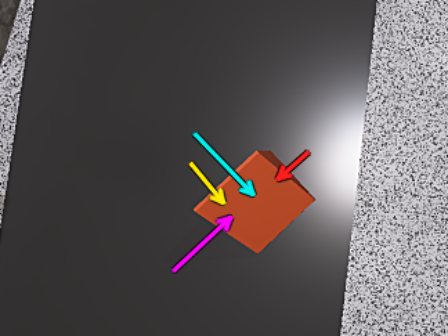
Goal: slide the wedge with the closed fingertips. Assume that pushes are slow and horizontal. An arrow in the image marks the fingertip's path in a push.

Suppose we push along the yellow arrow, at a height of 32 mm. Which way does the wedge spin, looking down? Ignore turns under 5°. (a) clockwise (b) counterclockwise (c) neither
b
